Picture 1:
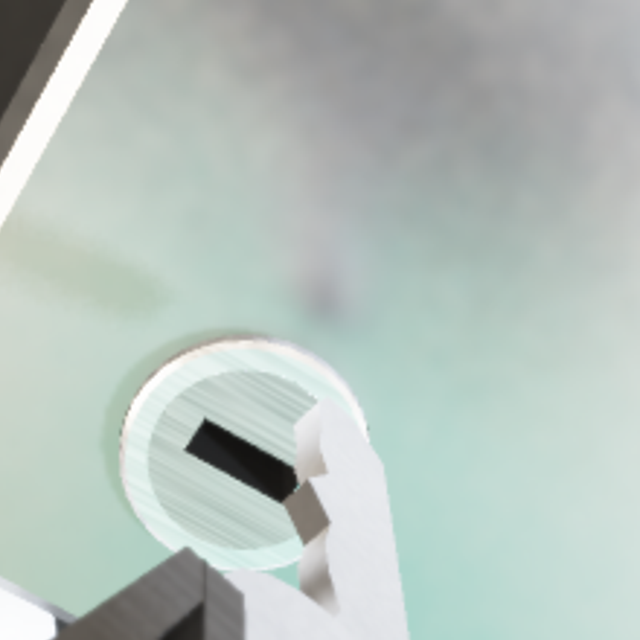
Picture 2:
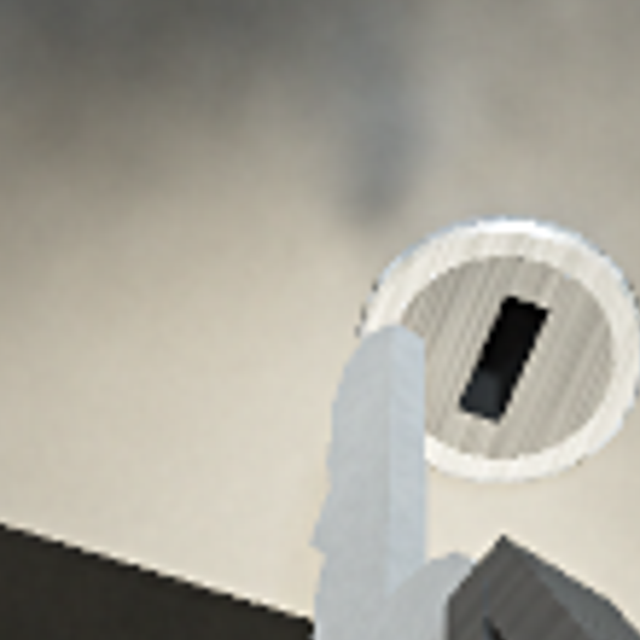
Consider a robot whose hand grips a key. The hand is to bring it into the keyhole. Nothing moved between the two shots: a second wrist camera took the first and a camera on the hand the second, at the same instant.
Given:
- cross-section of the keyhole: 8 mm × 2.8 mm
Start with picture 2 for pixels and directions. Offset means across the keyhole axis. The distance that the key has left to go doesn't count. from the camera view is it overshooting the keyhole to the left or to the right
to the left

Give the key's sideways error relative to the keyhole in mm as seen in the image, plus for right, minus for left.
-7.4 mm

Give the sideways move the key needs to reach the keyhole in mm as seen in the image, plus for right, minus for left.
+7.4 mm

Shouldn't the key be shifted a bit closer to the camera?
No

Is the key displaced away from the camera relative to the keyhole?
No

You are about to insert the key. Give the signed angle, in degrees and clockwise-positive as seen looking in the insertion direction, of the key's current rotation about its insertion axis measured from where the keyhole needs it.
+13.6°

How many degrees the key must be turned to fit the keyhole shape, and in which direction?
13.6° counterclockwise
